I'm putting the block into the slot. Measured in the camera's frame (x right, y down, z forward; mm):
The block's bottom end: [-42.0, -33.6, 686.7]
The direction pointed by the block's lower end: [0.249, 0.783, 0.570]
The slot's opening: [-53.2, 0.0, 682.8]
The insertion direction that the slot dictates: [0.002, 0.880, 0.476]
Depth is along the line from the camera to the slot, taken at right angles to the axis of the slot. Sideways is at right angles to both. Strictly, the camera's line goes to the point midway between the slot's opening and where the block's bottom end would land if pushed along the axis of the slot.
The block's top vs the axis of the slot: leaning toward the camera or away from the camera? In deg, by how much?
6 deg toward

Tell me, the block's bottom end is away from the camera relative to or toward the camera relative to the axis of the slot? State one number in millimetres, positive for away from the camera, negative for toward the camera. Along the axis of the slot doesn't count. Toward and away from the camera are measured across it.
18.5

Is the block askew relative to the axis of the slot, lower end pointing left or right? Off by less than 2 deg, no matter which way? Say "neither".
Right

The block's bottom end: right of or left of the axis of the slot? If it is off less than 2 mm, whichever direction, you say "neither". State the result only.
Right
